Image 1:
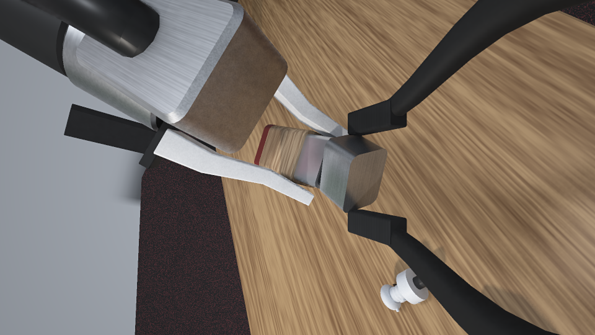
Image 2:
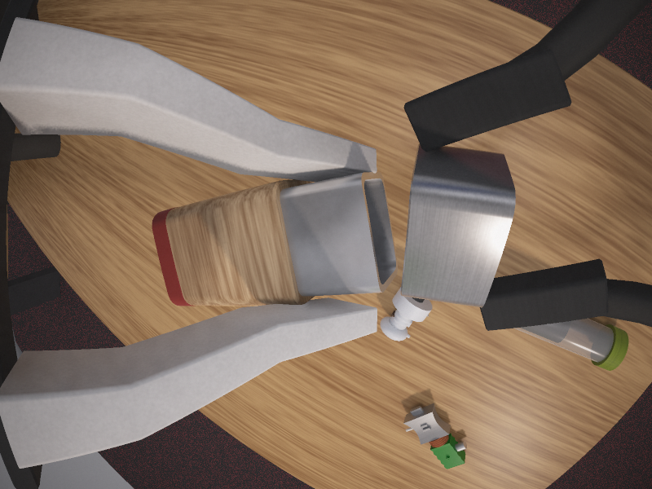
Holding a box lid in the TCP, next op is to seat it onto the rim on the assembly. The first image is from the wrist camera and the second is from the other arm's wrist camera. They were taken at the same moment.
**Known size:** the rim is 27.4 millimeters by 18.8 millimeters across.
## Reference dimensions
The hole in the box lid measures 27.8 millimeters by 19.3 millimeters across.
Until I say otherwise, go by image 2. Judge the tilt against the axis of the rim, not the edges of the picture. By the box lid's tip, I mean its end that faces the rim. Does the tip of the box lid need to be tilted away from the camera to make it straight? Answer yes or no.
yes

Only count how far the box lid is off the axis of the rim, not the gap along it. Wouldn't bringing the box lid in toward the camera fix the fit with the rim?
No

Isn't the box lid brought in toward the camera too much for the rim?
Yes

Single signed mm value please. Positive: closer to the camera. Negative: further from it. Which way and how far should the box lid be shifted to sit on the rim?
-5.0

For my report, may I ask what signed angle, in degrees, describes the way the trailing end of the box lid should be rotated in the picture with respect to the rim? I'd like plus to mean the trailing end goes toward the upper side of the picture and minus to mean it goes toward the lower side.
+14.5°

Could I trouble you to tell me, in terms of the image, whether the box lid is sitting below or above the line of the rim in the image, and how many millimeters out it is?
Above, 1.0 mm
